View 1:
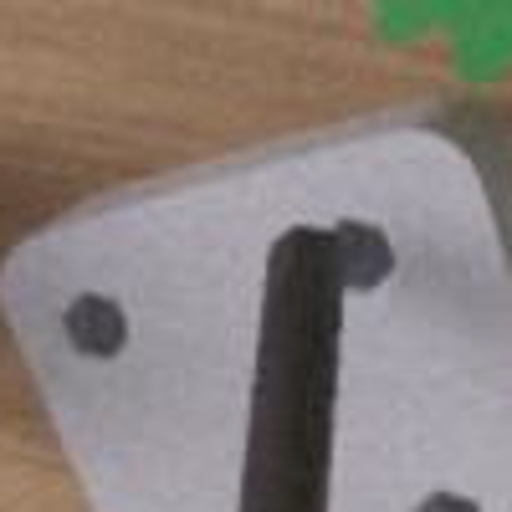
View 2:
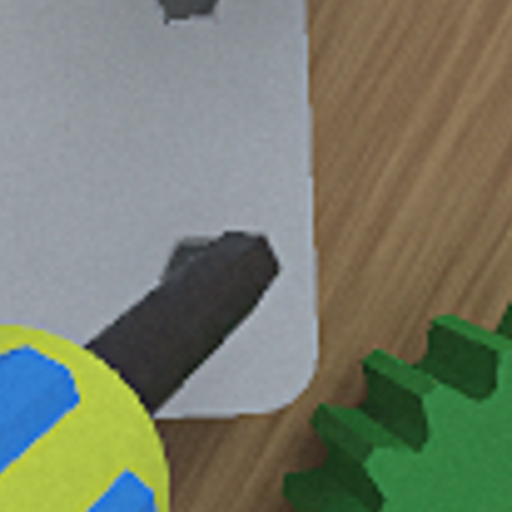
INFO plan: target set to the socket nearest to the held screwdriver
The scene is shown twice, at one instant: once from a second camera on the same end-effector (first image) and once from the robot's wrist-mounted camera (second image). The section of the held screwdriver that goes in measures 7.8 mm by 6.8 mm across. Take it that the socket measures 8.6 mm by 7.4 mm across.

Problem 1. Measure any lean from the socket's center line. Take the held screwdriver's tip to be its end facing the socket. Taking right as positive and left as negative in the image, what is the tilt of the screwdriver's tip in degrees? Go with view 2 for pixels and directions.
24.2°
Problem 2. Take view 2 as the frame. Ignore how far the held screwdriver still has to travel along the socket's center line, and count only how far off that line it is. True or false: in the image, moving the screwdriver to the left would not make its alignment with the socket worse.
True
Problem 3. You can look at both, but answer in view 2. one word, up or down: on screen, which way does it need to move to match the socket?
down
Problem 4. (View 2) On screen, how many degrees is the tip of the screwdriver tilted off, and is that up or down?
6.2°, up
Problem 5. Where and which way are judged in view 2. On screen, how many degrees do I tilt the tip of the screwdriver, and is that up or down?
6.2°, down
